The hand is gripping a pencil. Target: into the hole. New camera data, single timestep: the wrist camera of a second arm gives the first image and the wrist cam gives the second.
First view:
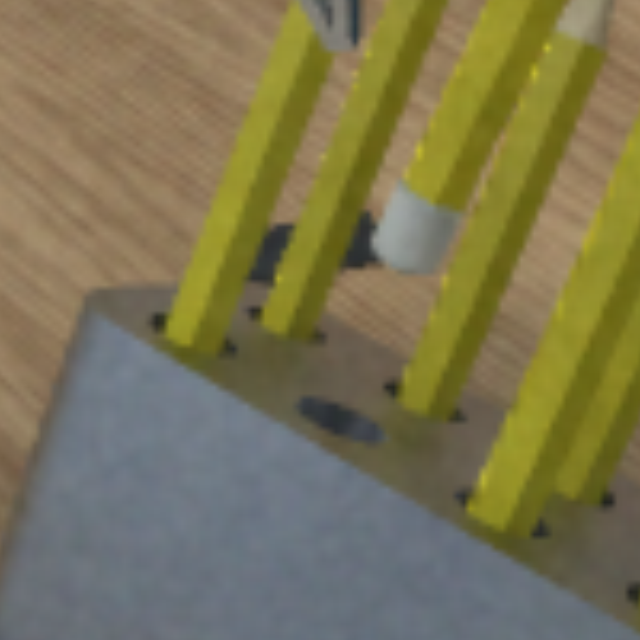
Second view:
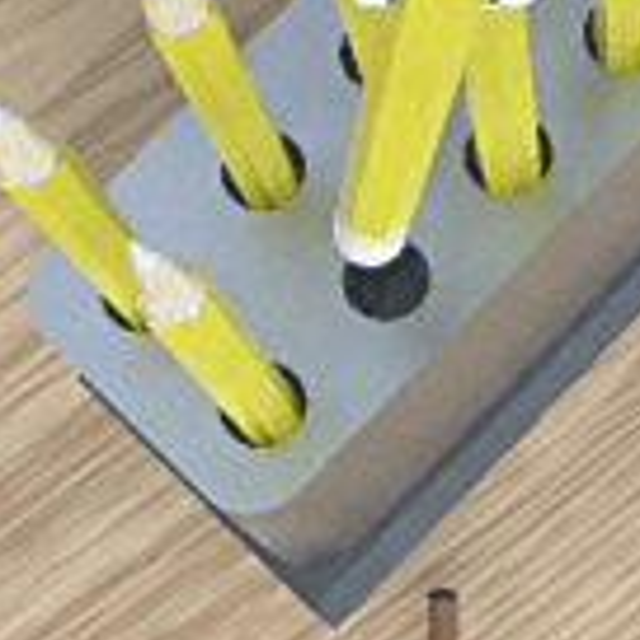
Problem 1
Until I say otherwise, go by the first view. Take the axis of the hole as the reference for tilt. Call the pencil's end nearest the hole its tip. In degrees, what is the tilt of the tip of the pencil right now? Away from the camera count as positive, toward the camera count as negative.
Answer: +12°
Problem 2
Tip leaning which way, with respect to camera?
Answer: Away from the camera.
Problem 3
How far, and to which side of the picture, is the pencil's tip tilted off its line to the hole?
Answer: 3° to the left
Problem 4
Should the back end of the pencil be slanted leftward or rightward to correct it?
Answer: It should be slanted leftward.
